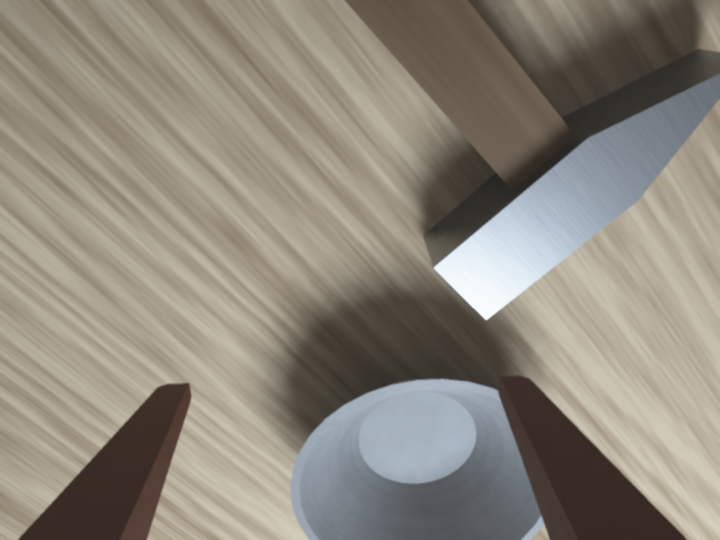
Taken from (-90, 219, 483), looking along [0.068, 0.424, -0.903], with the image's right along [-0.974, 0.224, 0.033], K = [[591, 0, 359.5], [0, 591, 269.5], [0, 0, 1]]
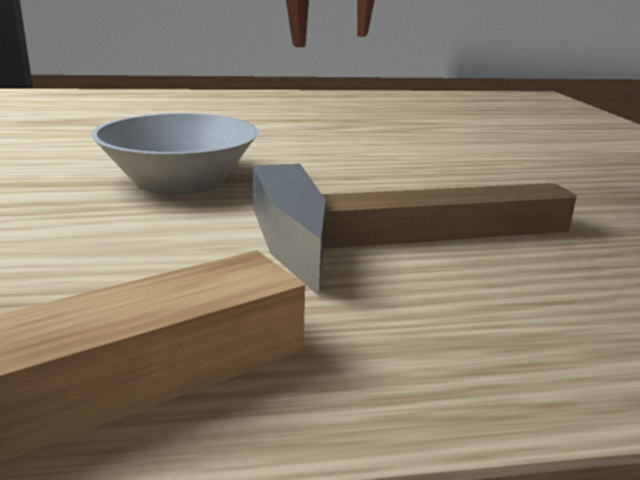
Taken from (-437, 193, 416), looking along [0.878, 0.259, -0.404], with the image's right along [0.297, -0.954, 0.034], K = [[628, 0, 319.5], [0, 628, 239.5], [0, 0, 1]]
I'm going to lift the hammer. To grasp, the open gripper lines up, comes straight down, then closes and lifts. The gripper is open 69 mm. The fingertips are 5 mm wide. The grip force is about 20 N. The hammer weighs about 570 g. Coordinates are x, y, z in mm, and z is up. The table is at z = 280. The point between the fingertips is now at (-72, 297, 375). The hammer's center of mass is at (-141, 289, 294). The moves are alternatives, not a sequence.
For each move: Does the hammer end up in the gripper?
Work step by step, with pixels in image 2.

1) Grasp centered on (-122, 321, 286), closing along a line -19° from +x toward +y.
Open fingertips: (220, 224) and (299, 192)
Their height above the table: 6 mm
Way in: clear.
The fingers overlap it by 22 mm from their tips.
They meet a corner or a slope.
That's too steep for friction to hold.
Answer: No

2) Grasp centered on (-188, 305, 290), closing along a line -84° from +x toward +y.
Open fingertips: (173, 242) and (313, 258)
Their height above the table: 10 mm
Way in: a finger hits the hammer at (315, 221).
Answer: No
